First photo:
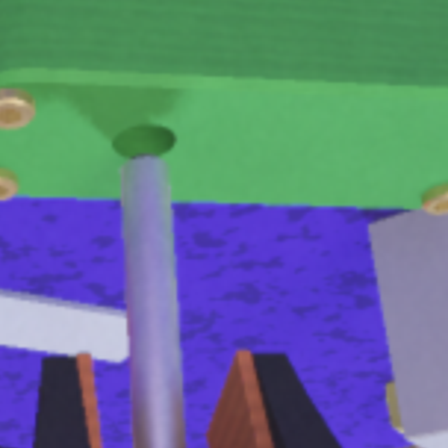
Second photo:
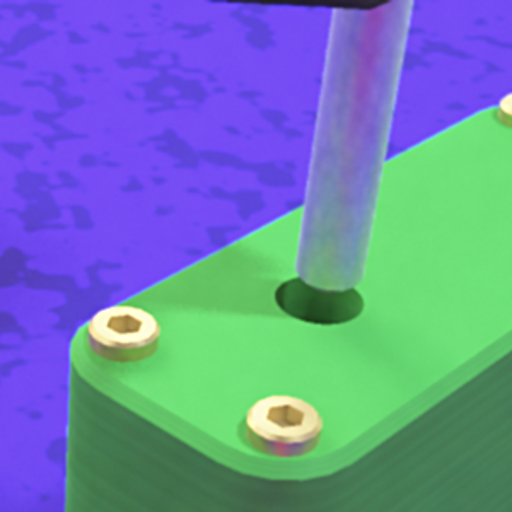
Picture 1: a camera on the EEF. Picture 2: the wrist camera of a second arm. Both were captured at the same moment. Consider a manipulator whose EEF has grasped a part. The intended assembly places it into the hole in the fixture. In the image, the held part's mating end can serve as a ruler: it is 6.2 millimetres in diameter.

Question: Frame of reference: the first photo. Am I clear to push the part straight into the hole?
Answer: Yes. It's lined up and straight, so slide it straight in.
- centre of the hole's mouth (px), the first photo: x=144, y=142
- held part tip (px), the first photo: x=144, y=161
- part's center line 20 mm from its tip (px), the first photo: x=152, y=308
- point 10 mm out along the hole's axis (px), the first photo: x=150, y=212
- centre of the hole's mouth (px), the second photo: x=319, y=299
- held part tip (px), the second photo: x=327, y=280
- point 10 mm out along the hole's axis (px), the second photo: x=332, y=203
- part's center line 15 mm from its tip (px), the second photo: x=351, y=133
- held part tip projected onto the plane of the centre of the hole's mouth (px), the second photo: x=324, y=302
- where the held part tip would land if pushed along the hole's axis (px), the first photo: x=142, y=145
